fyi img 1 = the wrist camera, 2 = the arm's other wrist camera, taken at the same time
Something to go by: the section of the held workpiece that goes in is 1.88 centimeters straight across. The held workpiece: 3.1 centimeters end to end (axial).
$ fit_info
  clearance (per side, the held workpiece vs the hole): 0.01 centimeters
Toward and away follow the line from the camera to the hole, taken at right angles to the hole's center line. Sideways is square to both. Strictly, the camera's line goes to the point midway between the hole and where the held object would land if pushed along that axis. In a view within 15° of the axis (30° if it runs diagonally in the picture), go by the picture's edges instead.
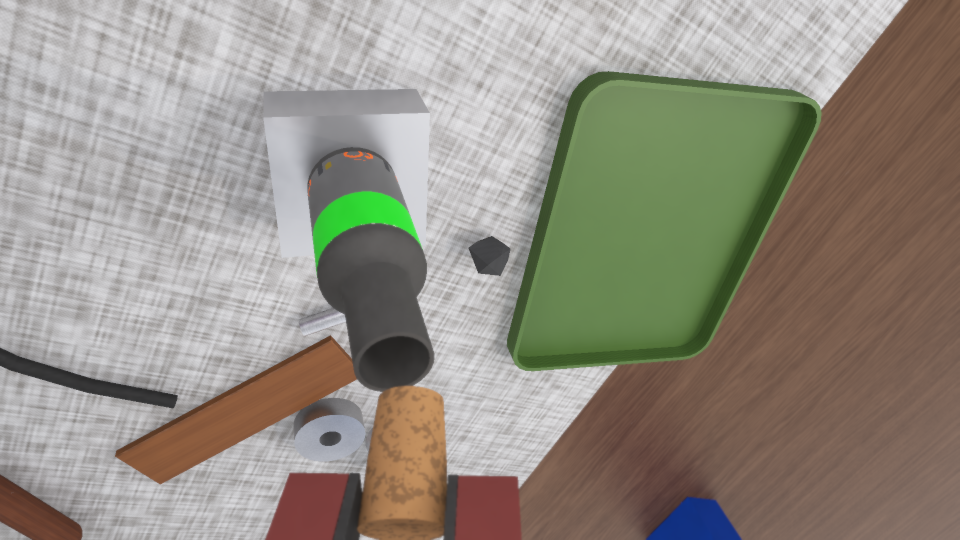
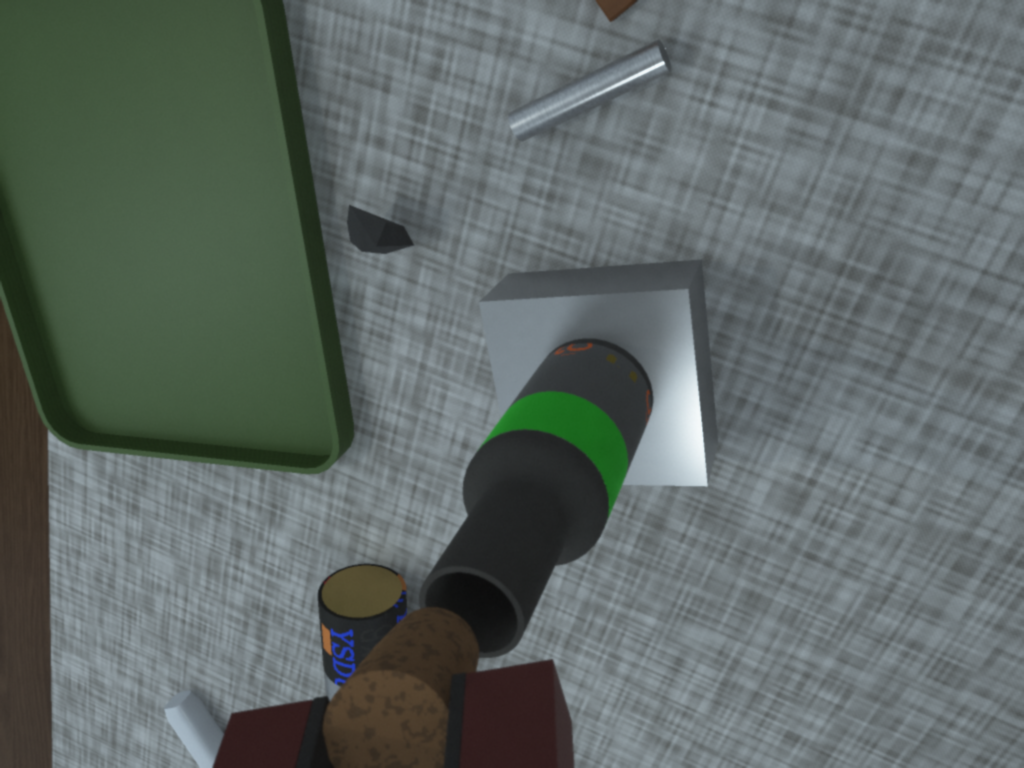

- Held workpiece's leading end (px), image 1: (411, 400)
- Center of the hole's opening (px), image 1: (394, 363)
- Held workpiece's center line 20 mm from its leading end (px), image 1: (406, 480)
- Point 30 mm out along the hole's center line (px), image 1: (416, 453)
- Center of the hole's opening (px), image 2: (470, 613)
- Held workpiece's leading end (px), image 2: (434, 651)
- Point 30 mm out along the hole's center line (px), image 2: (406, 728)
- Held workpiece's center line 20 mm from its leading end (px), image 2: (407, 701)
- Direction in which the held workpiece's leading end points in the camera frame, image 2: [0.13, -0.10, 0.99]
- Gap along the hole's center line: 12.8 mm
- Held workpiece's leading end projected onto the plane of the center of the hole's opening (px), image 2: (459, 607)
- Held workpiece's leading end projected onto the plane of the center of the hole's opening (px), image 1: (402, 365)
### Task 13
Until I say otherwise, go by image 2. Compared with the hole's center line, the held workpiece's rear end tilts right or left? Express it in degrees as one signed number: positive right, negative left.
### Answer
1
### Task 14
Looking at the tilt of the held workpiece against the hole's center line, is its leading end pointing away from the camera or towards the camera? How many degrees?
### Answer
22° away
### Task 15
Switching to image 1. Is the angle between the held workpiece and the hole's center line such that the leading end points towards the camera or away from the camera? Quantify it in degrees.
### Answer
16° towards
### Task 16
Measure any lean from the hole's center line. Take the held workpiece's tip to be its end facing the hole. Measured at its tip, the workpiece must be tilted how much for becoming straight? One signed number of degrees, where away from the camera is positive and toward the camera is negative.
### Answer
+16°
